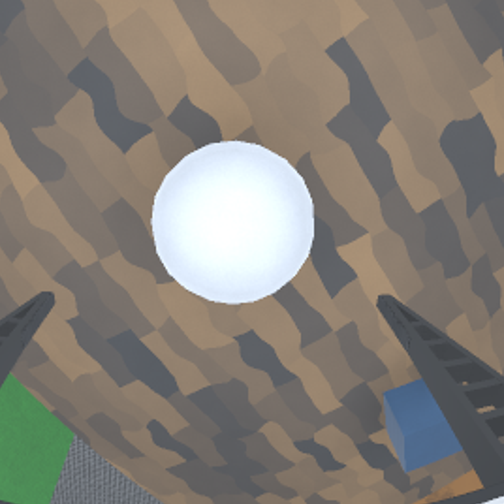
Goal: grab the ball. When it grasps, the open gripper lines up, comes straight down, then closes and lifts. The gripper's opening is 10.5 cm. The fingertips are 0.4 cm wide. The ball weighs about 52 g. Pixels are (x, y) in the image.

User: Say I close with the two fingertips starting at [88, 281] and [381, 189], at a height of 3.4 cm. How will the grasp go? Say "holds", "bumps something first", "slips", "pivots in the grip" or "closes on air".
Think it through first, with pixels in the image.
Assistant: Way in: clear.
The fingers overlap it by 2.1 cm from their tips.
Width at the pads: 5.2 cm
Once gripped, the pads press on it about 15° from head-on.
Weight: about 52 g
Center of mass: [233, 222], 0.3 cm horizontally from the middle of where it's gripped
The pads can hold that.
Answer: holds
